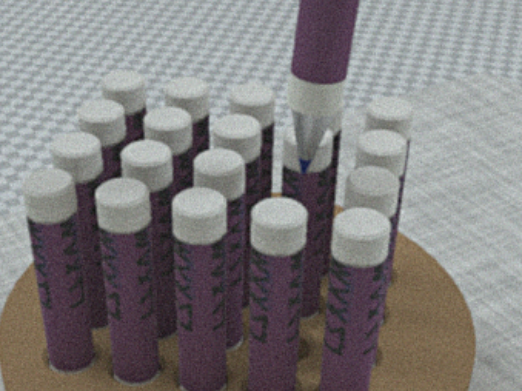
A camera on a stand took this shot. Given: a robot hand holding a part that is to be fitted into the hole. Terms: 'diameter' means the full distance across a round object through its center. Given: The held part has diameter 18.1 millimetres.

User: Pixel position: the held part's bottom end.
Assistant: (303, 172)

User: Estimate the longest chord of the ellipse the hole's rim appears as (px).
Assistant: 49 px

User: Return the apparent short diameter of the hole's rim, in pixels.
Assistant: 32 px

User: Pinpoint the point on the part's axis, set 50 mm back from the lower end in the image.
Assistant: (324, 30)

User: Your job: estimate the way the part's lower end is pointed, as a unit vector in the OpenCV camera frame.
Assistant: [-0.06, 0.77, 0.63]

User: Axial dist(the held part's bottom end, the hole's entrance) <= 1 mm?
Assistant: no

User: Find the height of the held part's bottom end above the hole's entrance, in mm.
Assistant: 79.9 mm

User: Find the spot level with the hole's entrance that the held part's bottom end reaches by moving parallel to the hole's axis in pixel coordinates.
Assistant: (292, 347)

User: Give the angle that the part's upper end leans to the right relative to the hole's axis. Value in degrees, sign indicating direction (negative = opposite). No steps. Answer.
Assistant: 5

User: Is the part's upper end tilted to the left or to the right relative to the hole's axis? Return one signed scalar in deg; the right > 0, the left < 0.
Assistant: 5

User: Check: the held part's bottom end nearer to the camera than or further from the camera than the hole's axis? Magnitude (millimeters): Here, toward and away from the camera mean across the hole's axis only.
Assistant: nearer, 2.5 mm

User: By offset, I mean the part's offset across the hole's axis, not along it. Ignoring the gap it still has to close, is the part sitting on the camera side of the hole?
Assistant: Yes

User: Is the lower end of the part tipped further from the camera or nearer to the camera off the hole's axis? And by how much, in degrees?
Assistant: nearer, 1°

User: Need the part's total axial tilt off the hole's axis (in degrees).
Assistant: 5°
